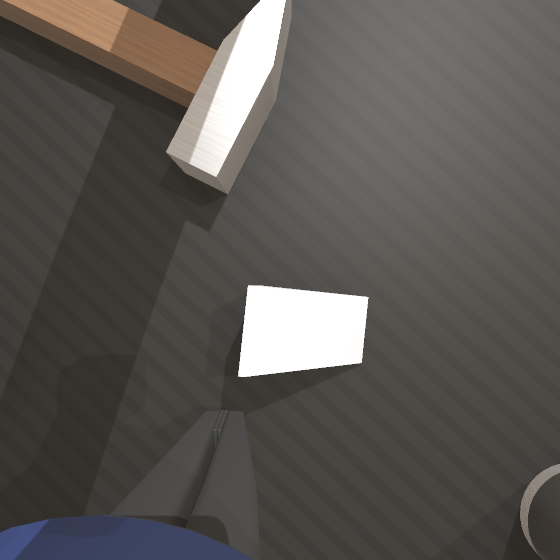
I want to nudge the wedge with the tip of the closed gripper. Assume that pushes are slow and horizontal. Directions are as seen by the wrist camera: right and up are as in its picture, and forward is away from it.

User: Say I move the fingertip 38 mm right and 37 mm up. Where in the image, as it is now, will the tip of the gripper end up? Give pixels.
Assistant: (308, 340)

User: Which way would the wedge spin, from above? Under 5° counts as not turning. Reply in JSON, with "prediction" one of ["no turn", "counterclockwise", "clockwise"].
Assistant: {"prediction": "counterclockwise"}

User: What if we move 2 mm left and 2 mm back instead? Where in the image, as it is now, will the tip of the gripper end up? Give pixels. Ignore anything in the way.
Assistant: (218, 425)

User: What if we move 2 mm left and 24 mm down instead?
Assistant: (221, 475)
